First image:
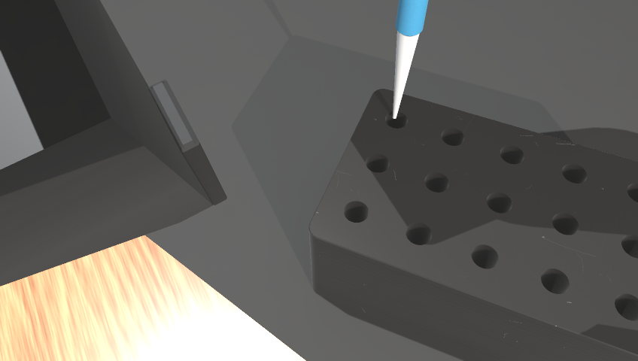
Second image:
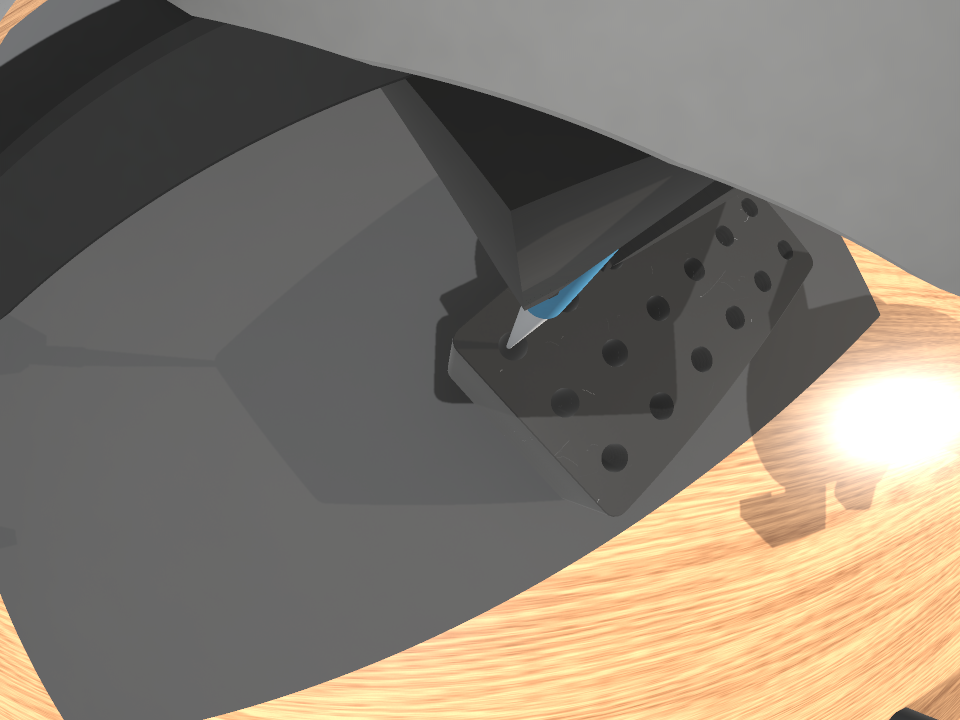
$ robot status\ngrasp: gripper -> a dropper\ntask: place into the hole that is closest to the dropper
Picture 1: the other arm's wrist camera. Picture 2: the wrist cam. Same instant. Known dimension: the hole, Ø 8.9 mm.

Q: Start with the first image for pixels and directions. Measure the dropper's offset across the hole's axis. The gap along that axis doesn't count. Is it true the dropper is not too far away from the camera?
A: No
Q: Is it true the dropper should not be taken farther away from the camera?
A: Yes
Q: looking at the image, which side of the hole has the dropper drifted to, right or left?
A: left
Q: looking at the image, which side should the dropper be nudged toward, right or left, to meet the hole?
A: right
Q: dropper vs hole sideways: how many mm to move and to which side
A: 1 mm, right
